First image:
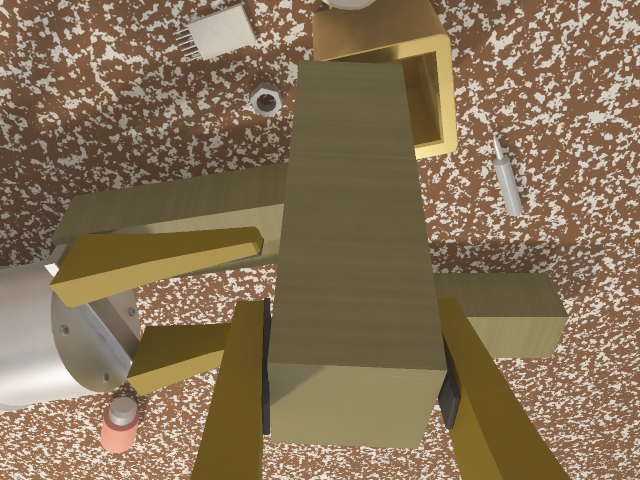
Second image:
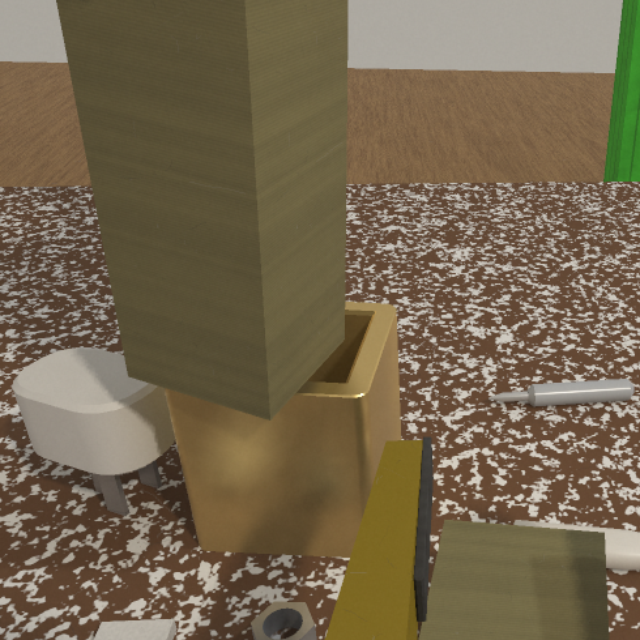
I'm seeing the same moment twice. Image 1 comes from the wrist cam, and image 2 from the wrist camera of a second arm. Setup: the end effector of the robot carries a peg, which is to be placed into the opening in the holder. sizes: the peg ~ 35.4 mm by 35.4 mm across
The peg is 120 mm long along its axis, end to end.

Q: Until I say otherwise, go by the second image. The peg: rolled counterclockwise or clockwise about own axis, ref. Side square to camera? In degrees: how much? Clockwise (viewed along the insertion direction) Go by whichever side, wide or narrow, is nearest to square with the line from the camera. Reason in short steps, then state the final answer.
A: Across its tip, its midline runs from (178, 337) to (310, 376)
Square to the camera, that would run from (162, 362) to (319, 351)
So it's rolled about 35° clockwise
=> 35° clockwise

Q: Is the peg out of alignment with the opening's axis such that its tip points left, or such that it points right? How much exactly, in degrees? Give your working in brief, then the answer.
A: Tip at (243, 356)
50 mm back along its center line: (227, 157)
If it were straight, that would be at (210, 149)
The difference has a component of 15.8 px right
At about 5.2 px/mm, that's 15.8 / 5.2 = 3.0 mm
Its back end leans asin(3.0 / 50) = 3° that way, so its tip points left
=> 3° left

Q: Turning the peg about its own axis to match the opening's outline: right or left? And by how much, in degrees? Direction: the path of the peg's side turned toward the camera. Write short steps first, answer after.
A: Across its tip, its midline runs from (178, 337) to (310, 376)
Matched to the opening, that would run from (168, 347) to (317, 366)
So it's rolled about 15° left
=> 15° right

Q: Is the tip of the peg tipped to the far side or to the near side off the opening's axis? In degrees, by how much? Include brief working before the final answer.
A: If it were straight, the peg would be seen about 60° from end-on
It's seen about 54° from end-on
Its back end leans 60 - 54 = 6° to the near side, so its tip points to the far side
=> 6° to the far side

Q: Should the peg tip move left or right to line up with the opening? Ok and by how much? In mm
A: 11.6 mm right

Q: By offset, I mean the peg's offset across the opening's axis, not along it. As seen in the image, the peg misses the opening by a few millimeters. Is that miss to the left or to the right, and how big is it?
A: To the left, 11.6 mm

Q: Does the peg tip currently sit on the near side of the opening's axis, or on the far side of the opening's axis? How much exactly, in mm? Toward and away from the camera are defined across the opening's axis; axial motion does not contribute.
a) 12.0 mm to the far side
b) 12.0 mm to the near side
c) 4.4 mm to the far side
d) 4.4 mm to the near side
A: b

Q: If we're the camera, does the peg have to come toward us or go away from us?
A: away from us
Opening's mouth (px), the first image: (389, 109)
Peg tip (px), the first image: (347, 106)
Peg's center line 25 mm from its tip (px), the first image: (347, 148)
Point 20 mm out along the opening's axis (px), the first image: (396, 136)
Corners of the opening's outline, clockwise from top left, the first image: (333, 75), (433, 53), (441, 141), (351, 159)
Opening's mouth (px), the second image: (290, 340)
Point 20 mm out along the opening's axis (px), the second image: (282, 270)
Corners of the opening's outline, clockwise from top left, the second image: (244, 306), (371, 312), (344, 381), (195, 373)
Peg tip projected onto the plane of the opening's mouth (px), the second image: (245, 370)
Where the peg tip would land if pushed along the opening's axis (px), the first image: (346, 102)

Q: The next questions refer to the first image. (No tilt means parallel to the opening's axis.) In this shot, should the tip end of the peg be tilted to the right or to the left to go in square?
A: It should be tilted to the left.

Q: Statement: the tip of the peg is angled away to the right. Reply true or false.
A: true

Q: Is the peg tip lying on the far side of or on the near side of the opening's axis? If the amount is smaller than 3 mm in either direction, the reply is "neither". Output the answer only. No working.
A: Near side

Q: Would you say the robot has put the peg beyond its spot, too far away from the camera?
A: No
